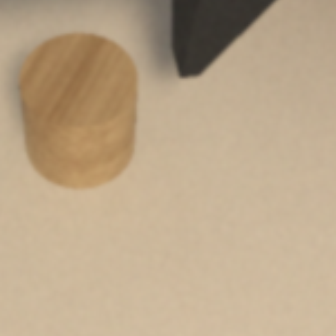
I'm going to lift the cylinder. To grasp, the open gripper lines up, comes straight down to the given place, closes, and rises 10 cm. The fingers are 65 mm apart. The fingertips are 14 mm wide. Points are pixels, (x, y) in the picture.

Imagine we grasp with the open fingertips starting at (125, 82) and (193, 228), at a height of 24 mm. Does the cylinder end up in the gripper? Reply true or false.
false
